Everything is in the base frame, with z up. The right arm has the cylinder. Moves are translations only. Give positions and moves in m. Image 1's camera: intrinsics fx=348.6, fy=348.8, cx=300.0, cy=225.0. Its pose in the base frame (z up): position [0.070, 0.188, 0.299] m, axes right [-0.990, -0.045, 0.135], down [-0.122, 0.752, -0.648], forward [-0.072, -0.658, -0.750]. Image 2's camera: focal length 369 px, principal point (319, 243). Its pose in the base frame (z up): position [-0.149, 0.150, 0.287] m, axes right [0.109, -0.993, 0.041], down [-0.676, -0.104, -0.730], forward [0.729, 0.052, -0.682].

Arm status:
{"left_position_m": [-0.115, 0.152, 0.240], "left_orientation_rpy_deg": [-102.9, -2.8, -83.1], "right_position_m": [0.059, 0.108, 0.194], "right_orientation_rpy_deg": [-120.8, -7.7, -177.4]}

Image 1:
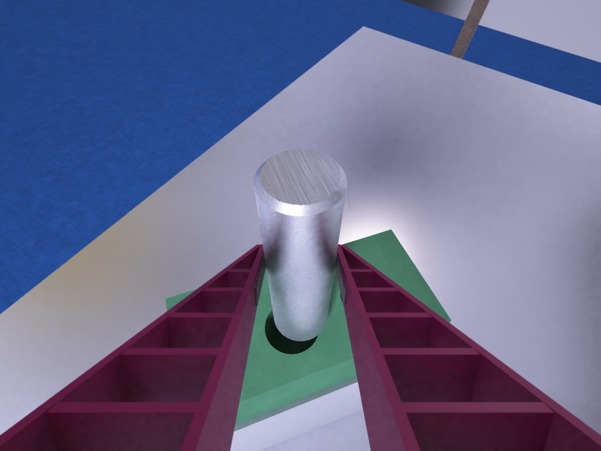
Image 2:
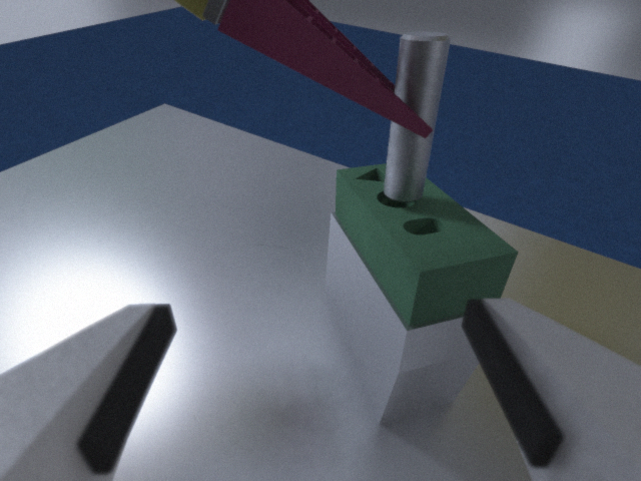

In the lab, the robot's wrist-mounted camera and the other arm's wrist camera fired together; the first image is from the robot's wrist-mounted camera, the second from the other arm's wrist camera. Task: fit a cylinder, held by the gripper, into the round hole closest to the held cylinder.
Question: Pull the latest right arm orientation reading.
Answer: [-120.8, -7.7, -177.4]
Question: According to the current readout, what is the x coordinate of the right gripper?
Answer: 0.059
